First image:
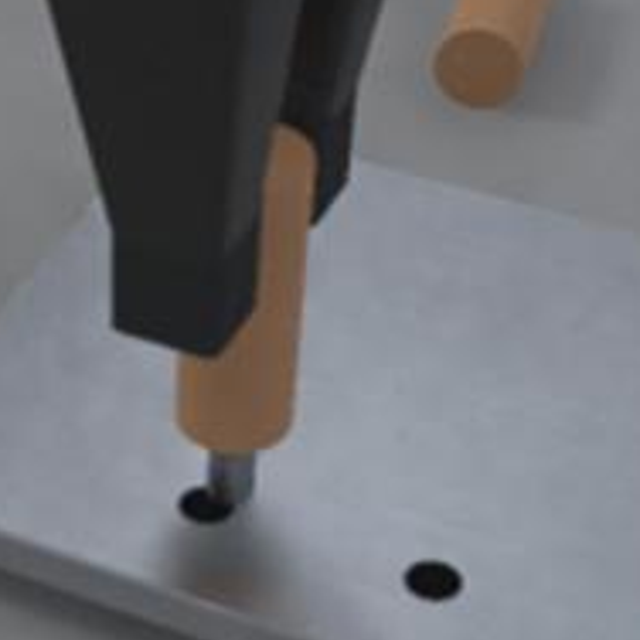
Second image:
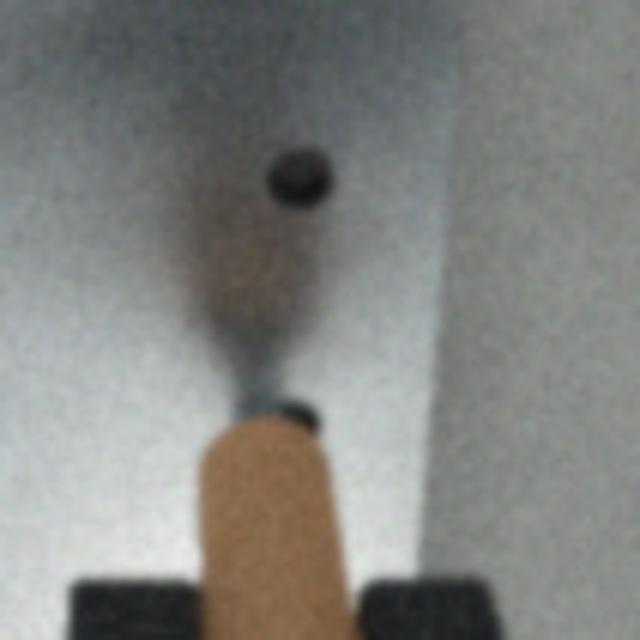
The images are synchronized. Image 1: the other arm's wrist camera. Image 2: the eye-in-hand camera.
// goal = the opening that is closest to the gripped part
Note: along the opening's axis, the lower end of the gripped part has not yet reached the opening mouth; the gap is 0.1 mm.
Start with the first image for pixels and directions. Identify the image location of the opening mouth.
(206, 505)
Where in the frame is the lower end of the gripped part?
(229, 489)
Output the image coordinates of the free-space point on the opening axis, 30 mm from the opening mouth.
(218, 253)
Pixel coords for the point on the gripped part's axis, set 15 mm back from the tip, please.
(236, 370)
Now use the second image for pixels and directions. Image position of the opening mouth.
(290, 425)
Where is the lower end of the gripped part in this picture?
(257, 414)
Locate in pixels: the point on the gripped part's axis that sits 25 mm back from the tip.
(275, 594)
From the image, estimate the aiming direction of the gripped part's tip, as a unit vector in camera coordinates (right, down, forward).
[0.03, -0.48, 0.88]
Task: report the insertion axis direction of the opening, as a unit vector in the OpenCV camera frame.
[0.03, -0.48, 0.88]
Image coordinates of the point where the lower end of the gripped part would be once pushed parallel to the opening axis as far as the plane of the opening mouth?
(257, 413)
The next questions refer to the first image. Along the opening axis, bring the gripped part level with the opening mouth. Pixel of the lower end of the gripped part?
(229, 490)
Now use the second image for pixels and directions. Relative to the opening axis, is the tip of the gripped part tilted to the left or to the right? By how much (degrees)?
0°
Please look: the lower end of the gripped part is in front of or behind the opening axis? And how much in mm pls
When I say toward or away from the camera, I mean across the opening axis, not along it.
In front, 1.5 mm
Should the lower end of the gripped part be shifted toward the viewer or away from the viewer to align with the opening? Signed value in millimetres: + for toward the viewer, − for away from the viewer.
-1.5
